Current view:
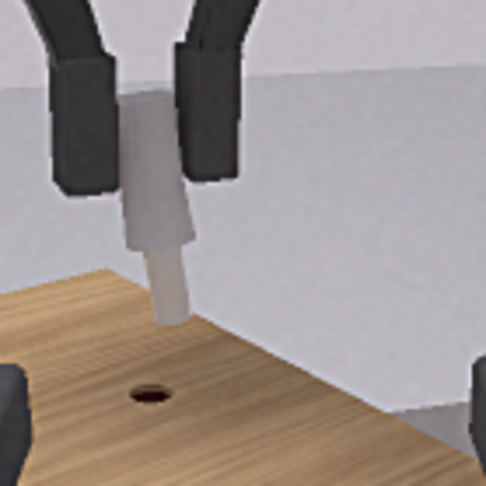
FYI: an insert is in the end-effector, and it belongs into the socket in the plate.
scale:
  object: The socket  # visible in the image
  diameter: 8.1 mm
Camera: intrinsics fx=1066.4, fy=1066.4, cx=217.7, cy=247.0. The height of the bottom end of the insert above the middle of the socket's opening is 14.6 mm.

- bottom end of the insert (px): [173, 318]
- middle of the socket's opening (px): [150, 392]
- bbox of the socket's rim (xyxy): [129, 383, 172, 402]
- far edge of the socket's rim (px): [151, 383]
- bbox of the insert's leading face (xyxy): [154, 311, 192, 325]
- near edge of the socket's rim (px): [150, 402]
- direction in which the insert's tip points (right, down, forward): [0.14, 0.95, 0.30]
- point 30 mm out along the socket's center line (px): [147, 242]
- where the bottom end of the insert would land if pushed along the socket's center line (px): [174, 388]

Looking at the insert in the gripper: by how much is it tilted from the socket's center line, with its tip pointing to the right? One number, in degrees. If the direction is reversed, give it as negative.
8

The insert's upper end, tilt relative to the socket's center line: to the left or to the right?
left

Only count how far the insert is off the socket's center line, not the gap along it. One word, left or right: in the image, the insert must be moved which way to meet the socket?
left

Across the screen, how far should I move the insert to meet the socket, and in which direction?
4.4 mm to the left

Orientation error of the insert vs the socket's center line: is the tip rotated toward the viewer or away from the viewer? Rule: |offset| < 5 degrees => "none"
none
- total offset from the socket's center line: 4.6 mm
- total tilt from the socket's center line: 8 degrees
